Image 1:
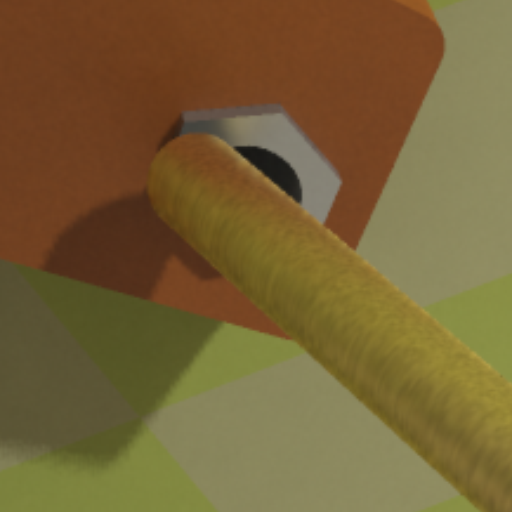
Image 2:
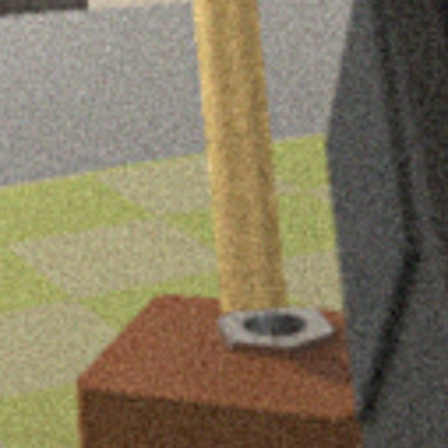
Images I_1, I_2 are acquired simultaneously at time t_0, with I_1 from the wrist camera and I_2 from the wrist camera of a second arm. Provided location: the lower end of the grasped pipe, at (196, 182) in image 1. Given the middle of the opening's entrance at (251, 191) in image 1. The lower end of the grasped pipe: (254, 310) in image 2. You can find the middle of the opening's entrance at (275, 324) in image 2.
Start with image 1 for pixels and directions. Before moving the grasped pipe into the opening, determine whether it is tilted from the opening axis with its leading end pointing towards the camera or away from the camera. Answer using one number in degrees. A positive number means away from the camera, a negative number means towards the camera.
-0.4

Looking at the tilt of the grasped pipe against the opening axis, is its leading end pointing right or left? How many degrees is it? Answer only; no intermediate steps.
23.5 deg left

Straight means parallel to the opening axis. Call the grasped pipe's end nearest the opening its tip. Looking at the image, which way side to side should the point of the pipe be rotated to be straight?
Right

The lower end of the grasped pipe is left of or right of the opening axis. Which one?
Left

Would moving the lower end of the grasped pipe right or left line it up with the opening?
Right

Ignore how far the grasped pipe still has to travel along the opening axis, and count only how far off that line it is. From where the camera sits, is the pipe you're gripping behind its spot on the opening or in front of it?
In front
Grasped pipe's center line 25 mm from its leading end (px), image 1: (316, 288)
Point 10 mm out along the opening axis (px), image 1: (263, 237)
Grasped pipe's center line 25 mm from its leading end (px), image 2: (241, 174)
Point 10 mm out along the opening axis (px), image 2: (274, 274)
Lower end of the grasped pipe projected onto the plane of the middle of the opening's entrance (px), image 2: (255, 339)
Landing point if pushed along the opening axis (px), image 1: (190, 157)

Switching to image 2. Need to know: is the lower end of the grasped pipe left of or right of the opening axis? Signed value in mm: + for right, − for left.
-3.7

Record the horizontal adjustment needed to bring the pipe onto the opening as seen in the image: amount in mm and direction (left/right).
3.7 mm right

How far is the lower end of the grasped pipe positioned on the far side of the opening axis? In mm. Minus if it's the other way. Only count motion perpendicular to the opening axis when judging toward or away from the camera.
-7.1

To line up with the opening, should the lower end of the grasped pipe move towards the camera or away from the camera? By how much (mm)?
7.1 mm away
